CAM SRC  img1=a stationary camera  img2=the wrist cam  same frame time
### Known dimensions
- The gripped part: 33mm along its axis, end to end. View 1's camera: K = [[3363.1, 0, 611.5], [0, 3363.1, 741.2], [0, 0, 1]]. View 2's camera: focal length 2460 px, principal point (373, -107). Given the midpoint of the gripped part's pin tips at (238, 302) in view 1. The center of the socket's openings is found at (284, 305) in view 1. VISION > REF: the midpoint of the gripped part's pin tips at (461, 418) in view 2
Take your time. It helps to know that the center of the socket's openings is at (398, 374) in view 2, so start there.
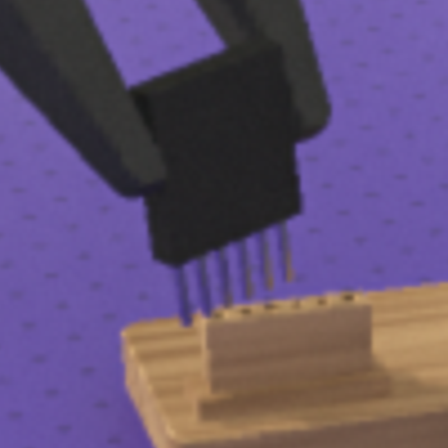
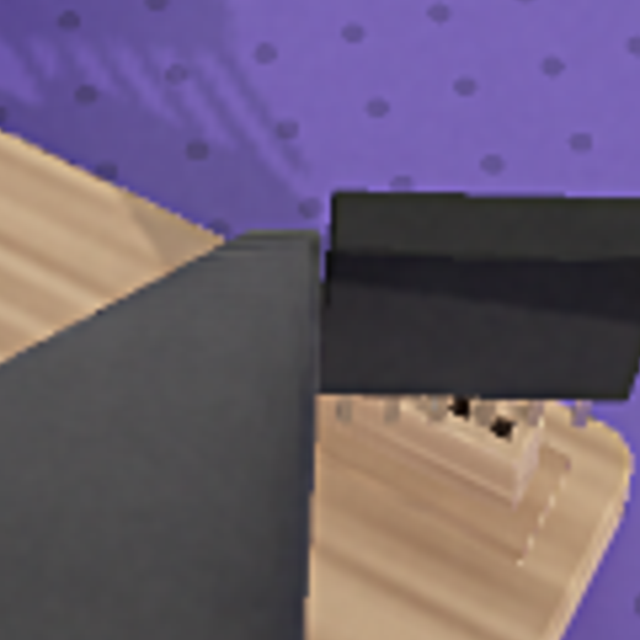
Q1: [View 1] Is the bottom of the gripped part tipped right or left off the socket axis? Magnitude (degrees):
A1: 4° right

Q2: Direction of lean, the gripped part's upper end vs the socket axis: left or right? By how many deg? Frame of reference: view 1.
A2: 4° left

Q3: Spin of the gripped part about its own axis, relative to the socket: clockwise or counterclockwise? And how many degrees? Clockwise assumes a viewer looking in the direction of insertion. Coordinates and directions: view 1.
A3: 28° counterclockwise

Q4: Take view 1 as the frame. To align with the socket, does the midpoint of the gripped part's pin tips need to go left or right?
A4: right

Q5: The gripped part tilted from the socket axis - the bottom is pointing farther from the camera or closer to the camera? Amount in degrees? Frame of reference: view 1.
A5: 0°
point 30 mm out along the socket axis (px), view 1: (272, 87)
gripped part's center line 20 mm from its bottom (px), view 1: (218, 159)
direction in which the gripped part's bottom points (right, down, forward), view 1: [0.07, 0.85, 0.52]
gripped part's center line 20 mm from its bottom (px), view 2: (486, 307)
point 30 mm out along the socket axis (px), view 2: (403, 177)
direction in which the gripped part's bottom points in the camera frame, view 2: [-0.06, 0.55, 0.83]
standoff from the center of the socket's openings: 0.7 mm
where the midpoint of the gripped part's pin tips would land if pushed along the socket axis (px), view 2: (460, 422)
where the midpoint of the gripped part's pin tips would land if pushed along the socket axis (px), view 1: (238, 307)
